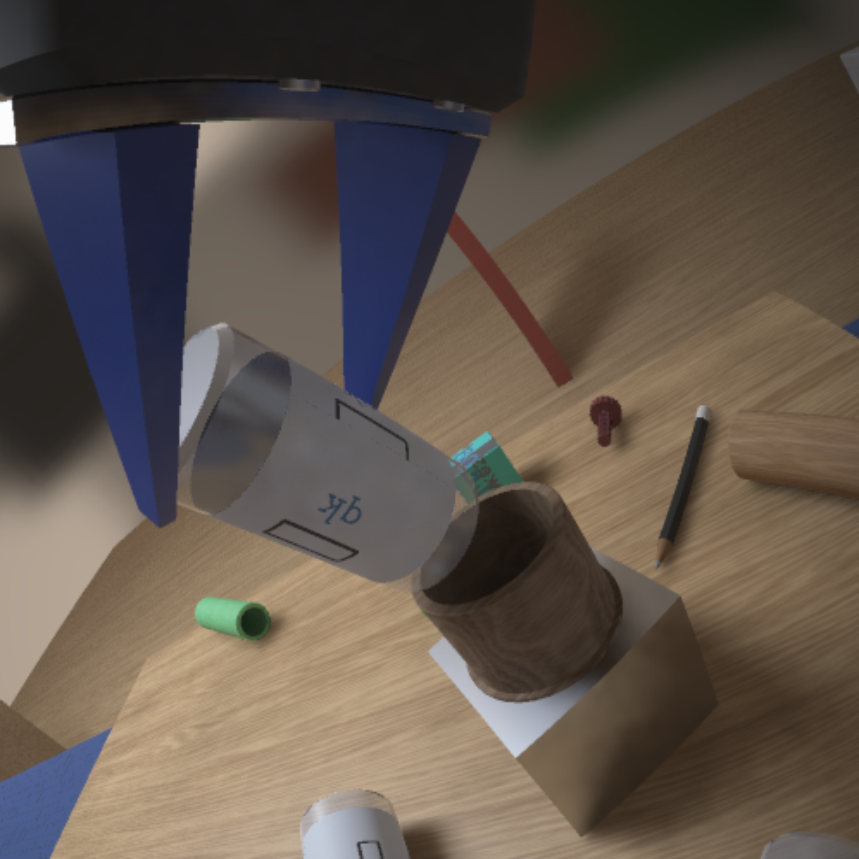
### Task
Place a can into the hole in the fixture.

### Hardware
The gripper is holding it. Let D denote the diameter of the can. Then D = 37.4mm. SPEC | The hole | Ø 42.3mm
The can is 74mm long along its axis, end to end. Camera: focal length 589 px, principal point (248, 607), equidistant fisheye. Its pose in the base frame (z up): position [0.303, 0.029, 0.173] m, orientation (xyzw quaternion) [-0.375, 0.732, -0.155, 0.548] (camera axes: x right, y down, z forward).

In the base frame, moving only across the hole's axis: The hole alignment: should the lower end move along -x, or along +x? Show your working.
Move right ≈ 9.5 mm, along [-0.18, -0.98, 0.00]
Move farther from the camera ≈ -2.7 mm, along [0.98, -0.18, 0.00]
x: 9.5 × -0.18 + -2.7 × 0.98 = -4.4 mm
=> -x
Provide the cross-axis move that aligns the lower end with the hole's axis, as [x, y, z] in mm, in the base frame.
[-4.3, -8.9, 0.0]
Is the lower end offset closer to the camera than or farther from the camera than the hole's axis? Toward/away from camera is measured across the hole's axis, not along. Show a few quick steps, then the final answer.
Lower end at (425, 526), hole at (484, 543)
Gap along the axis ≈ 13.5 mm
Pushed straight in, it lands at (453, 561)
Its miss has a component of 5.2 px farther from the camera
Scale that way ≈ 1.93 px/mm
Offset = 5.2 / 1.93 = 2.7 mm
=> farther
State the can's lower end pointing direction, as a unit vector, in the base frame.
[0.26, -0.32, -0.91]
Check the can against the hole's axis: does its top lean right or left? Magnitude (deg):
16° left
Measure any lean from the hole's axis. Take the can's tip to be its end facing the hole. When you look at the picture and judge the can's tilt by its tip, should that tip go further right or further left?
The tip should go further left.
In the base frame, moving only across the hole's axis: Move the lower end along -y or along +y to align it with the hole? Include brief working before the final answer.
Move right ≈ 9.5 mm, along [-0.18, -0.98, 0.00]
Move farther from the camera ≈ -2.7 mm, along [0.98, -0.18, 0.00]
y: 9.5 × -0.98 + -2.7 × -0.18 = -8.8 mm
=> -y
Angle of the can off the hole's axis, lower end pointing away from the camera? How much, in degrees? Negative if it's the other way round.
19
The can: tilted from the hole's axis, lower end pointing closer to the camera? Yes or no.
no
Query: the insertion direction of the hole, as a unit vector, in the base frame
[0.00, 0.00, -1.00]
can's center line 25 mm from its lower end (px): (356, 490)
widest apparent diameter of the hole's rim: 155 px
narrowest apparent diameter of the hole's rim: 83 px
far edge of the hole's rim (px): (459, 515)
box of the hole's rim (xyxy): [420, 489, 553, 604]
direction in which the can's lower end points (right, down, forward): [0.82, 0.26, 0.50]
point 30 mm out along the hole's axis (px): (419, 459)
